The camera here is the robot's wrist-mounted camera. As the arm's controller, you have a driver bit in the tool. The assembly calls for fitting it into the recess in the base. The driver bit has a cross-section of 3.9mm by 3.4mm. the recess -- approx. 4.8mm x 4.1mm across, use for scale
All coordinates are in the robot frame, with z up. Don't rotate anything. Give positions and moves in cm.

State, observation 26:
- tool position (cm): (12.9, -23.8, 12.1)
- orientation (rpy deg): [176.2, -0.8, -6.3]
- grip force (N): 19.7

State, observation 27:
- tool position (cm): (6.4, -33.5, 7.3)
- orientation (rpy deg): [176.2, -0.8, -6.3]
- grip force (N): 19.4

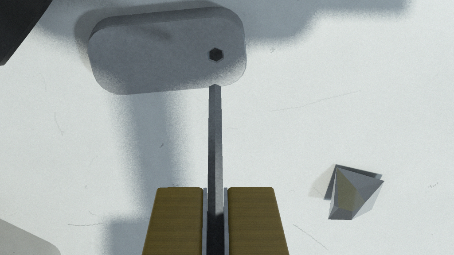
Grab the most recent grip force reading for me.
19.4 N
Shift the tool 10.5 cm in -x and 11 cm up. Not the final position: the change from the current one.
(-10.5, 0.0, 11.0)
